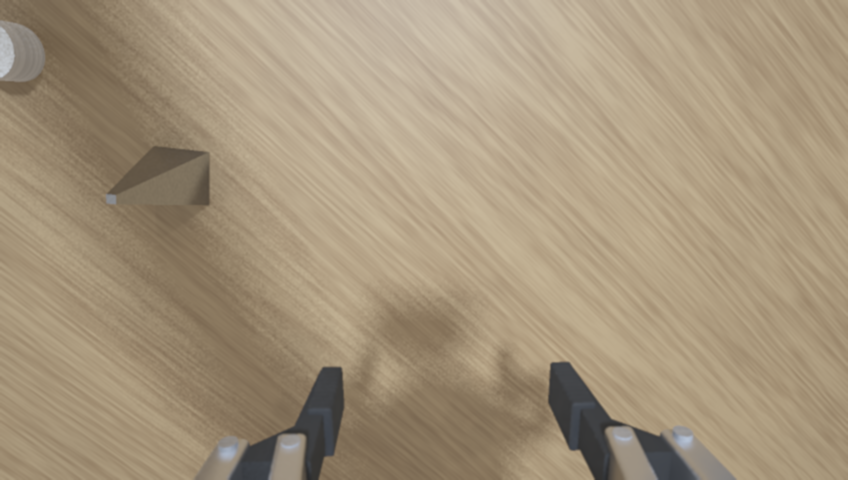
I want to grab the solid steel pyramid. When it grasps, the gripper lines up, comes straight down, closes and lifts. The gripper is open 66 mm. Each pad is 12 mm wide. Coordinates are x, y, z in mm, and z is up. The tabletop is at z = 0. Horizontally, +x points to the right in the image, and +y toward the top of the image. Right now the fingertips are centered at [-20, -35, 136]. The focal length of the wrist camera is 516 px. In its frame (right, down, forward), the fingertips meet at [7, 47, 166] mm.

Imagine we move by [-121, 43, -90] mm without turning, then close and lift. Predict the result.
It's held firmly, and lifts cleanly.

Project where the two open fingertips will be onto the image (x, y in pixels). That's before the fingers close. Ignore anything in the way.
[101, 203] and [245, 201]

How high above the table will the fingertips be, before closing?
46 mm

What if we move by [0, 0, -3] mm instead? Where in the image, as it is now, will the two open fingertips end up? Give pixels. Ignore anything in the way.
[345, 381] and [546, 377]

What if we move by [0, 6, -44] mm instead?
[357, 313] and [521, 310]
